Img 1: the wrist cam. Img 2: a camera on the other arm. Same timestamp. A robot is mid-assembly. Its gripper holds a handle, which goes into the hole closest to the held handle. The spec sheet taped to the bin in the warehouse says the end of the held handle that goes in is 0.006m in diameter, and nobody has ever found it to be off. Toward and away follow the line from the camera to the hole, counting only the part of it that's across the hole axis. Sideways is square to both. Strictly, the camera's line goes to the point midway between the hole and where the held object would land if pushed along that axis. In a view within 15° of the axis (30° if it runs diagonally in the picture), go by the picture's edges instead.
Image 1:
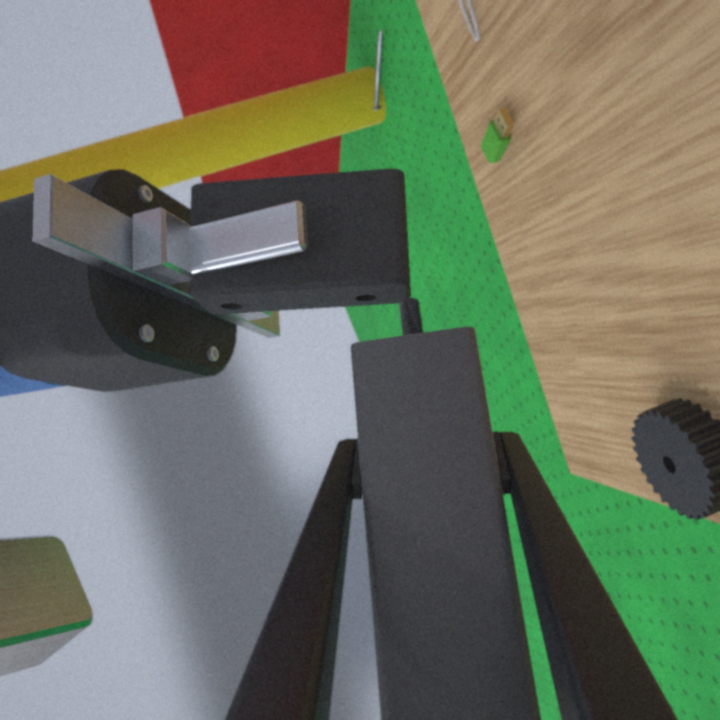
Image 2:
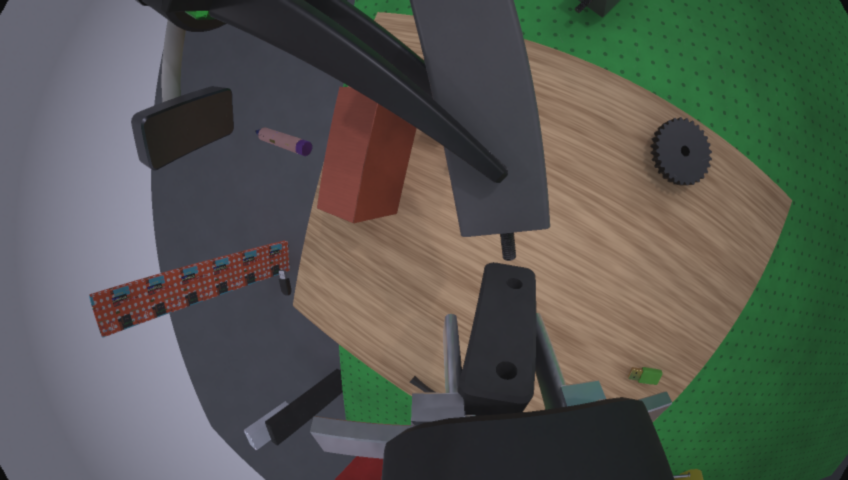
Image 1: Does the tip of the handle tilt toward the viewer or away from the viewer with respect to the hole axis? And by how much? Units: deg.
16° away
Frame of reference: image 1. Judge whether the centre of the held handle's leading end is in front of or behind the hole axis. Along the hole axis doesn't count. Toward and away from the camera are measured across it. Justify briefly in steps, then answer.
Image 1: tip at (409, 302), hole at (366, 298)
Image 2: tip at (509, 257), hole at (514, 283)
Let g be the gap along the axis, d the offset away from image 1's camera, and s the offset to the right in image 1
s ≈ 12.4 mm
In image 1 it looks 1.8 mm out along the axis: 0.96 g + 0.29 d - 0.01 s = 1.8
In image 2 it looks -4.9 mm across the axis (right is positive): 1.0 d - 0.1 s = -4.9
Solving: g = 3.1 mm, d = -3.7 mm
So: in front
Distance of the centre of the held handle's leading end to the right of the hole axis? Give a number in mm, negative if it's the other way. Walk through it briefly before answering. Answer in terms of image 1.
Tip at (409, 302), hole at (366, 298)
Gap along the axis ≈ 3.2 mm
Pushed straight in, it lands at (408, 292)
Its miss has a component of 42.4 px to the right
Scale that way ≈ 3.42 px/mm
Offset = 42.4 / 3.42 = 12.4 mm
So: 12.4
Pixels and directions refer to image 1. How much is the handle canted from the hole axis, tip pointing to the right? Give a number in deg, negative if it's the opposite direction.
-3
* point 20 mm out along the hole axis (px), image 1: (368, 364)
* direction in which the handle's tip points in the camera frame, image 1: [-0.07, -0.89, 0.46]
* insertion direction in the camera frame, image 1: [-0.04, -0.98, 0.20]
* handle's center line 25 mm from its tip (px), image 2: (503, 201)
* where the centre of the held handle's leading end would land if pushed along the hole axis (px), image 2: (508, 263)
